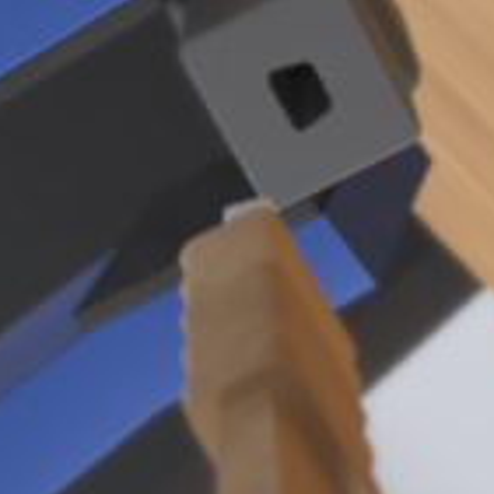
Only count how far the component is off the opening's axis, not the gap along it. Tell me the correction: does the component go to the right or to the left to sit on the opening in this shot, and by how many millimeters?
To the right, 4.3 millimeters
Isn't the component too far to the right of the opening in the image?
No
